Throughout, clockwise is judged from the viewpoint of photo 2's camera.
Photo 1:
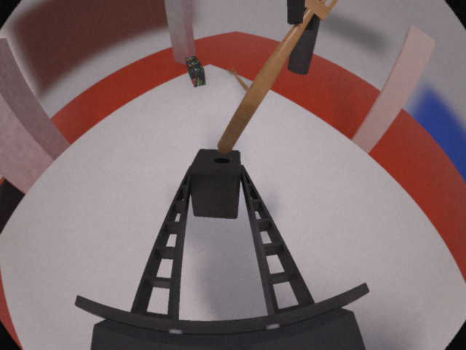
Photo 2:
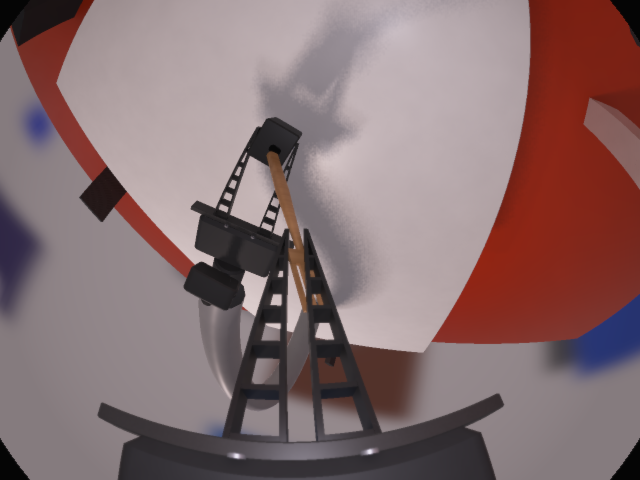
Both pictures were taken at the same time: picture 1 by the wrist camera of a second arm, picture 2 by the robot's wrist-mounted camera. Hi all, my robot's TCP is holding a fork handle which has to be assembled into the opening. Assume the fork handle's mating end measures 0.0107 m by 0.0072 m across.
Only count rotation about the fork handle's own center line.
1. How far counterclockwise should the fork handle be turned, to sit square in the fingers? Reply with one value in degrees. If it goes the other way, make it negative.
30
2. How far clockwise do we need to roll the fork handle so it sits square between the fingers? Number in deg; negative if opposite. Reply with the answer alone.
-30
